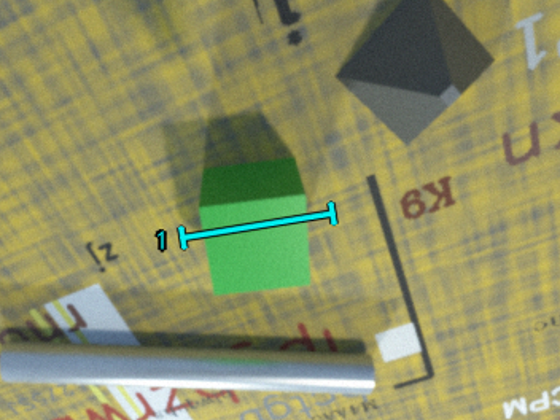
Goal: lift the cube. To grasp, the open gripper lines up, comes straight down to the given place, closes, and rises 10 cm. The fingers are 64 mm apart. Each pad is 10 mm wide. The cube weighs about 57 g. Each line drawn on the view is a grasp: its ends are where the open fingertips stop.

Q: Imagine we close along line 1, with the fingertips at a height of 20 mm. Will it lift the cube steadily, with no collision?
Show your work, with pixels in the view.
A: Open fingertips: (182, 237) and (332, 213)
Way in: clear.
The fingers overlap it by 20 mm from their tips.
Width at the pads: 39 mm
Once gripped, the pads press on it head-on.
Weight: about 57 g
Center of mass: (255, 225), 1 mm horizontally from the middle of where it's gripped
The pads can hold that.
Answer: Yes.
